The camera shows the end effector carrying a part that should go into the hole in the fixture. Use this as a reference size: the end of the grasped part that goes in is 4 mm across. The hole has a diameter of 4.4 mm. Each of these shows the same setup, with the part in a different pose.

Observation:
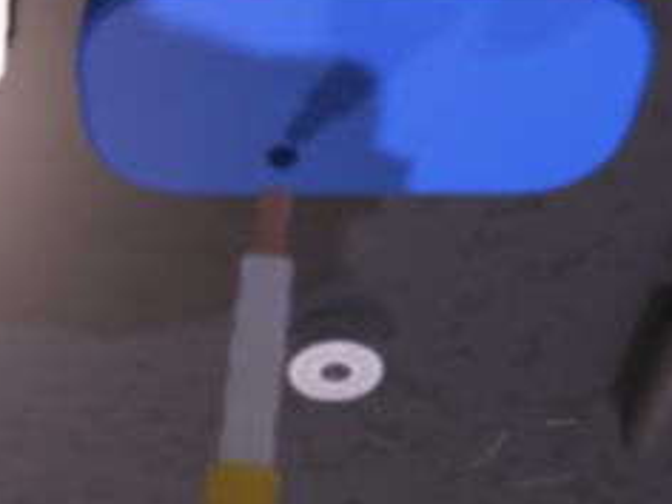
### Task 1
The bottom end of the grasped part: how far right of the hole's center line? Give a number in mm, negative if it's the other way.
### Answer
-1.1

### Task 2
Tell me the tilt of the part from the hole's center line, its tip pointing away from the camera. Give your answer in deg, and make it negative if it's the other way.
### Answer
-16
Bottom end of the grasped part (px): (275, 194)
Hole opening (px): (282, 157)

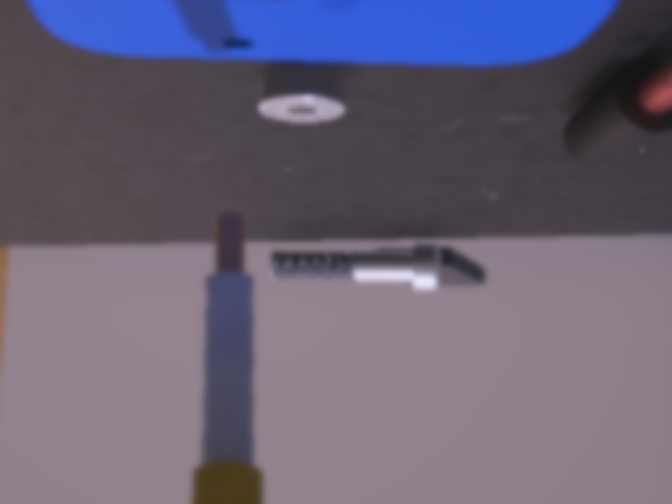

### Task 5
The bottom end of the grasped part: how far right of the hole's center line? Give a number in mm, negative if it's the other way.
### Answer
-0.2

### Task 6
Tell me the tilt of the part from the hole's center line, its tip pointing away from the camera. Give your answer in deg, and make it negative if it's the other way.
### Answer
28
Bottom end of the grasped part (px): (230, 220)
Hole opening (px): (238, 43)

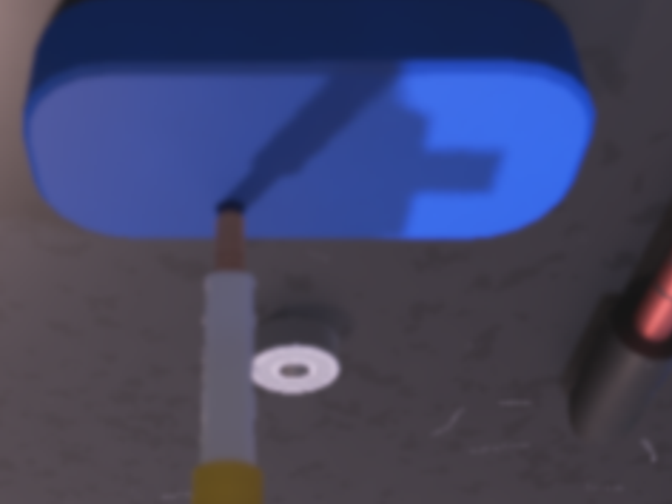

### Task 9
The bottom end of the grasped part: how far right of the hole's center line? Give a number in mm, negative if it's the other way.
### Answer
0.0

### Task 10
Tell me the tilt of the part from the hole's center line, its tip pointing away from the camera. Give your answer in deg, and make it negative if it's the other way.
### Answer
0
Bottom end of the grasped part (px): (230, 220)
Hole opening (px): (230, 209)

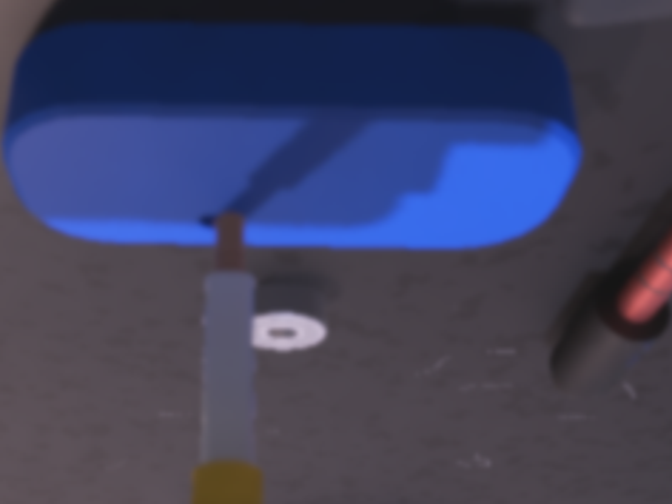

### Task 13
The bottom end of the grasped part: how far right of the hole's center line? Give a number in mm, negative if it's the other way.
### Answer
2.2

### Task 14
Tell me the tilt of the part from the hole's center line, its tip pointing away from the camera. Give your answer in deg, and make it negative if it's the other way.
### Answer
10
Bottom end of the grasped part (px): (230, 220)
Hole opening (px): (214, 221)

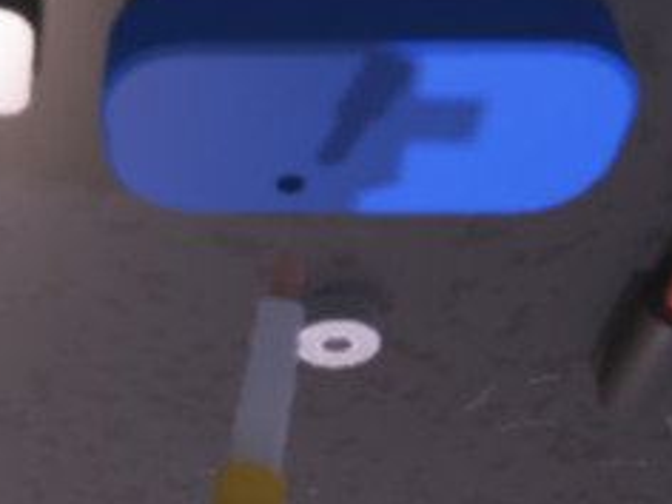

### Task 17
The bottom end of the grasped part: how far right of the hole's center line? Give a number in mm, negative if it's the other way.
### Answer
-0.3

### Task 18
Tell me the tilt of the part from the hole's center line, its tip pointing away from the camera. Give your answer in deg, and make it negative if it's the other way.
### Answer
10
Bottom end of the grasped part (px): (290, 258)
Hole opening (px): (290, 184)

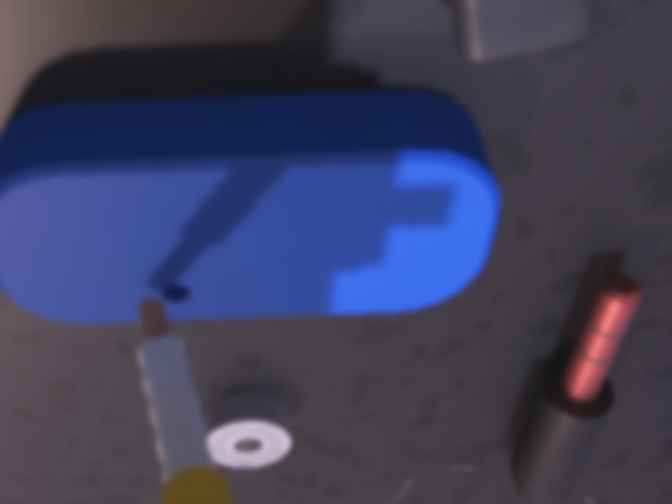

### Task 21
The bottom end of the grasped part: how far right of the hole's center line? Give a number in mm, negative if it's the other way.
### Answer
-3.7

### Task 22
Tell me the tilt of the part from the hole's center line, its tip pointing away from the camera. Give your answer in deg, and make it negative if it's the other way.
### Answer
16
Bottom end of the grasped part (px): (150, 307)
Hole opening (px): (176, 293)

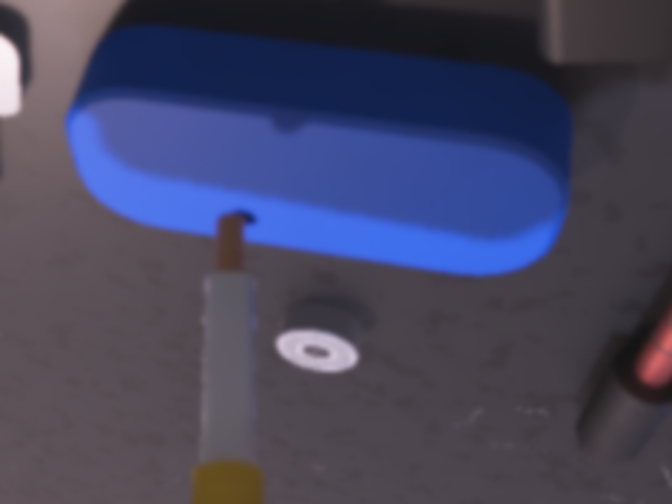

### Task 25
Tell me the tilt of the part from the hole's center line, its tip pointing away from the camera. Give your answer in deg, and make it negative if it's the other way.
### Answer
7
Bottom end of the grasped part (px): (230, 220)
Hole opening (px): (243, 217)

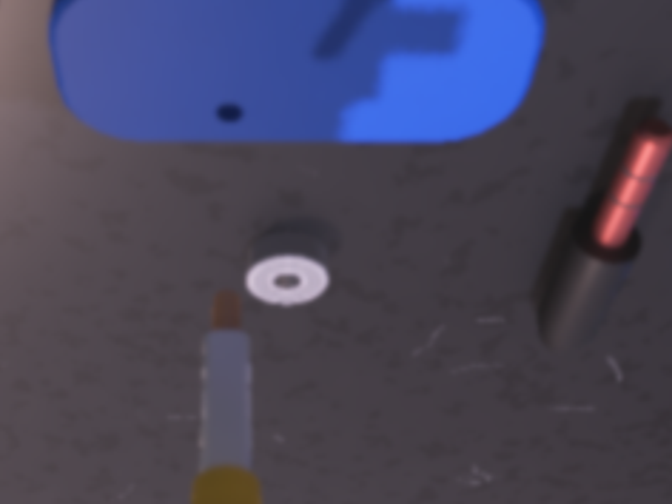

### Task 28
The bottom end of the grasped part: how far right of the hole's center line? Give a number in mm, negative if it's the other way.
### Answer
0.0

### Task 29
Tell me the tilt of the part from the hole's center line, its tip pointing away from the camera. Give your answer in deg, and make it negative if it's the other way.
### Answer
20
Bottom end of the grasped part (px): (226, 299)
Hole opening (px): (229, 113)
